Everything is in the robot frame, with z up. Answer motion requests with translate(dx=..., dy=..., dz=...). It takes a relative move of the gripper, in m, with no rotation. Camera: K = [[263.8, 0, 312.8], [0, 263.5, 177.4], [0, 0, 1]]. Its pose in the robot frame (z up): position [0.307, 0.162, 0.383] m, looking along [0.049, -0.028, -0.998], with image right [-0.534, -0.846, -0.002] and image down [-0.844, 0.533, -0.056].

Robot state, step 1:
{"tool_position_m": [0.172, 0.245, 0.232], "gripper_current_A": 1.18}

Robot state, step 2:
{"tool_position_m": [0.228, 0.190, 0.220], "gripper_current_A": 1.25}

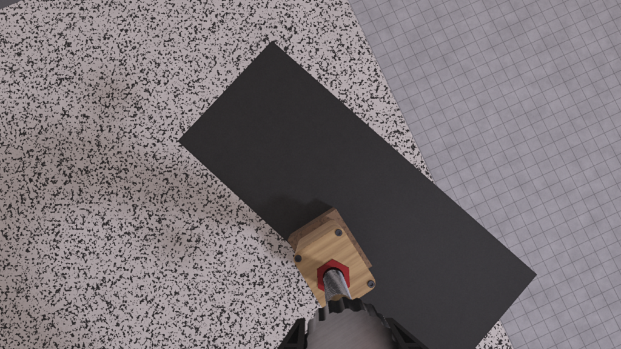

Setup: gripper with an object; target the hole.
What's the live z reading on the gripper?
0.220

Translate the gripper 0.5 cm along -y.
translate(dx=0.000, dy=-0.005, dz=0.000)

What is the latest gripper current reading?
1.25 A

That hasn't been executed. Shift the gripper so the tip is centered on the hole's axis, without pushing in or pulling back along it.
translate(dx=0.000, dy=0.000, dz=0.000)

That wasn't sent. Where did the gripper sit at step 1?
[0.172, 0.245, 0.232]
